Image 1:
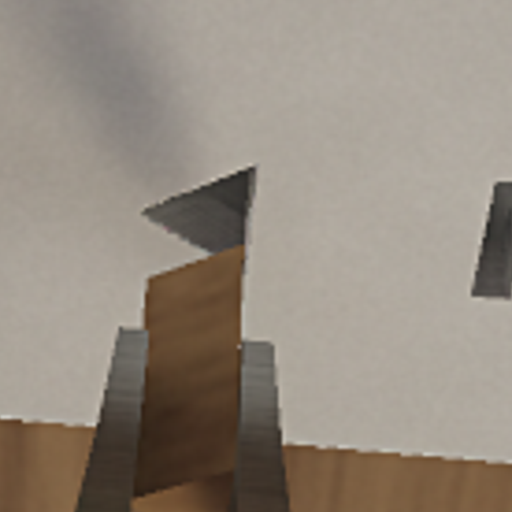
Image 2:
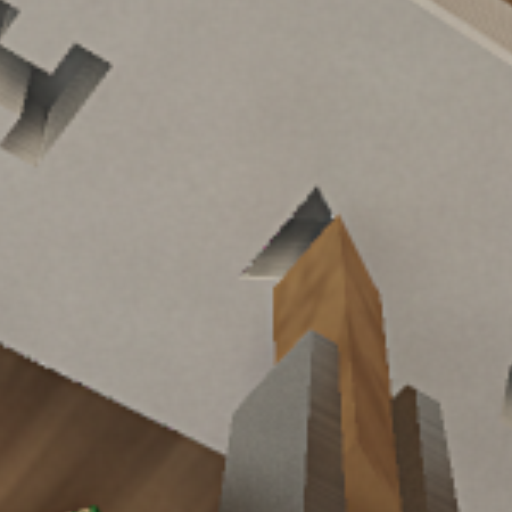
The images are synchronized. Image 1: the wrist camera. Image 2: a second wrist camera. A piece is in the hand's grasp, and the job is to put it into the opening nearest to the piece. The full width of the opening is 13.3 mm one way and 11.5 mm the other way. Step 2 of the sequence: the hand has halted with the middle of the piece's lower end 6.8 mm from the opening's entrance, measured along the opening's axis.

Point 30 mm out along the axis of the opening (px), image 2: (312, 449)
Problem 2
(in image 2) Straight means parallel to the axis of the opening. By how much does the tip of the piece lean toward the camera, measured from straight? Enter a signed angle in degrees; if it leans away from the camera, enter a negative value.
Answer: -2°
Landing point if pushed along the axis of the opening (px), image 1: (210, 246)
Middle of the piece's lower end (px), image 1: (207, 284)
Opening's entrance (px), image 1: (212, 218)
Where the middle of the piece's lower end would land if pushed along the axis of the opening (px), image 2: (329, 227)
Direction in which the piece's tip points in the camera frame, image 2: [-0.10, -0.52, 0.85]
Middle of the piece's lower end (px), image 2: (330, 266)
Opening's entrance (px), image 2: (309, 250)
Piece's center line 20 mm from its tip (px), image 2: (340, 395)
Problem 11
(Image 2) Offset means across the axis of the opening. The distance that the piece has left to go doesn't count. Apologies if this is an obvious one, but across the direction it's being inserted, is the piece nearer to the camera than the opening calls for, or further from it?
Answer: nearer
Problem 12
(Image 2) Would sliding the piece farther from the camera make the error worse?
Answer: No
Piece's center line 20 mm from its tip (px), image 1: (199, 411)
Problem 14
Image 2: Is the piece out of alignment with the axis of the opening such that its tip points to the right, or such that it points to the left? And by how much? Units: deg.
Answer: 1° left
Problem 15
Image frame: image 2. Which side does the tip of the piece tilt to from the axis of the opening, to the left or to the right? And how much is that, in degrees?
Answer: 1° left
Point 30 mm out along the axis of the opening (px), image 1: (201, 397)
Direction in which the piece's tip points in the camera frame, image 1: [0.10, -0.67, 0.73]
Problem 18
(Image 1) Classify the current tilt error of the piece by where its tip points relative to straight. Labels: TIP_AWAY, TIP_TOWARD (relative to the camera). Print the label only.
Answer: TIP_TOWARD
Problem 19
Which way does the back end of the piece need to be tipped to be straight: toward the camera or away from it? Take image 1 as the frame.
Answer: The back end needs to be tipped toward the camera.
